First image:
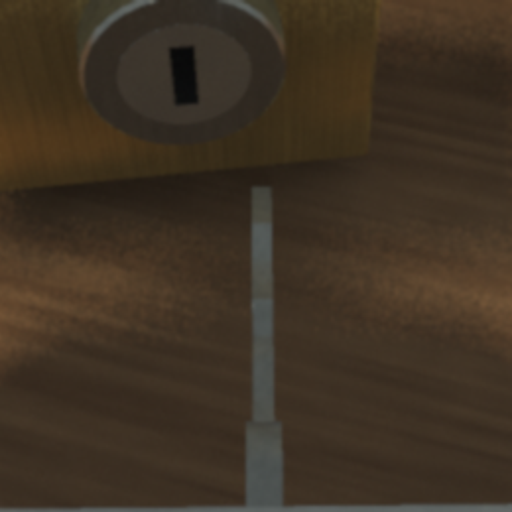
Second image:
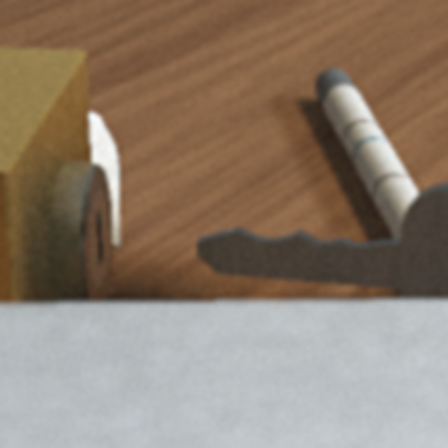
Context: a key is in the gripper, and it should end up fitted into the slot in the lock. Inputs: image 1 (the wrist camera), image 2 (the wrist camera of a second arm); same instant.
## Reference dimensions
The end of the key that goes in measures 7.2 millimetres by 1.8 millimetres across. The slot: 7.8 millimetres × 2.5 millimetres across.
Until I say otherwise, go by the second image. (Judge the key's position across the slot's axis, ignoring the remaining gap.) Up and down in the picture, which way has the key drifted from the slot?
Down
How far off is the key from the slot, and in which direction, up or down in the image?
0.8 mm down
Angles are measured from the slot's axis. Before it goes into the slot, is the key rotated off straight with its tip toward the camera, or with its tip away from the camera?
It's rotated with its tip away from the camera.
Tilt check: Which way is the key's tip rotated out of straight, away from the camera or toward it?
The tip is rotated 5° away from the camera.
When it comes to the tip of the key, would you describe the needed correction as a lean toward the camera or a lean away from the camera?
Toward
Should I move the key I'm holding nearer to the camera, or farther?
I should move it nearer.
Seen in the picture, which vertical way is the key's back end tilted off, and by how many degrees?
Down, 3°
